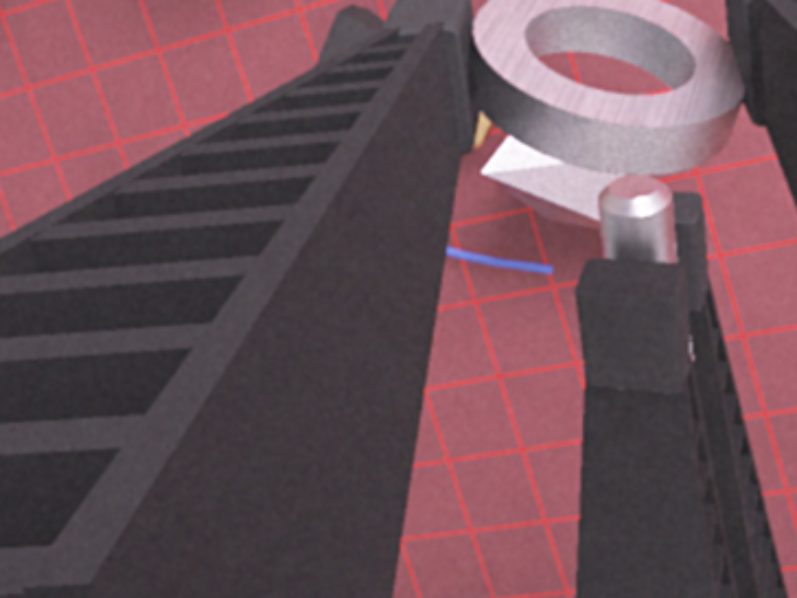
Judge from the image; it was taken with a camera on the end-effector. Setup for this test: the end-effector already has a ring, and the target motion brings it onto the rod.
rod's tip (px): (633, 186)
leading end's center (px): (598, 95)
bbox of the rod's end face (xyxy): [608, 174, 658, 199]
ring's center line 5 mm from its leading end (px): (606, 61)
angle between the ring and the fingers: 77 deg
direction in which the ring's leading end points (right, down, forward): [-0.14, 0.85, 0.51]

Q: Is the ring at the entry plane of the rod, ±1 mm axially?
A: no
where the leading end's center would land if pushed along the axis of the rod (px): (622, 325)

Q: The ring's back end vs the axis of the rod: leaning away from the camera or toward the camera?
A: toward

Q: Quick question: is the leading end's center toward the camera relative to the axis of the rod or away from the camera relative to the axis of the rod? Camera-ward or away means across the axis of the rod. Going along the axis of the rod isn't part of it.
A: toward

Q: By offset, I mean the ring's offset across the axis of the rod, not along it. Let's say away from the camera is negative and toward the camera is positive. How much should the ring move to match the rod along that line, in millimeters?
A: -37 mm

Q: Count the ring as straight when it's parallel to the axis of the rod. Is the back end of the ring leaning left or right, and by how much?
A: Right, 17°

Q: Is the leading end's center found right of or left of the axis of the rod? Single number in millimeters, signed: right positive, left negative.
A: -4

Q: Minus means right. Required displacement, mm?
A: -4 mm
